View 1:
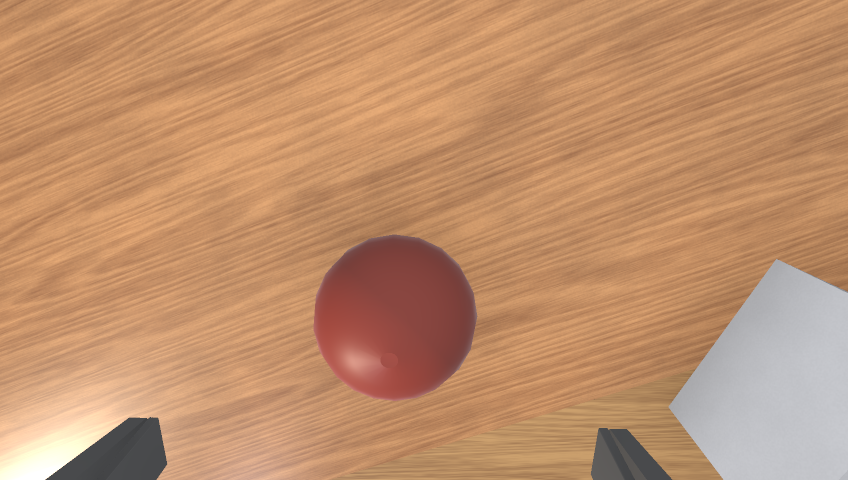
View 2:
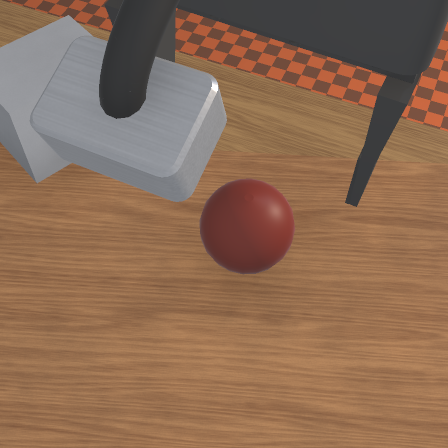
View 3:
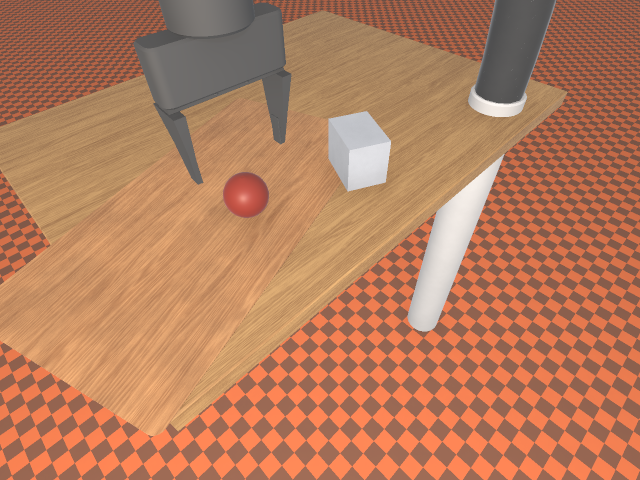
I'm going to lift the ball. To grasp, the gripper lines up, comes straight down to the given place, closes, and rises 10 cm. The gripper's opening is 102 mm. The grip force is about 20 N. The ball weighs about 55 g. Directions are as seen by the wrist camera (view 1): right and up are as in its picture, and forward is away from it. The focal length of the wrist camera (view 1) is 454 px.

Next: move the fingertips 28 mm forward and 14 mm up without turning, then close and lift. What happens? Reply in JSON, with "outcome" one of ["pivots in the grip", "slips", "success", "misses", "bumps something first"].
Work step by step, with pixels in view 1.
Open fingertips: (218, 350) and (557, 358)
Their height above the table: 52 mm
Way in: clear.
The fingers overlap it by 4 mm from their tips.
They meet a corner or a slope.
That's too steep for friction to hold.
Answer: {"outcome": "slips"}

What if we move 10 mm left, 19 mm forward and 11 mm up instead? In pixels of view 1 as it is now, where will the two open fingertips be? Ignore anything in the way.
(166, 372) and (532, 380)

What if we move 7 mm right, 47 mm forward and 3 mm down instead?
(264, 389) and (563, 396)
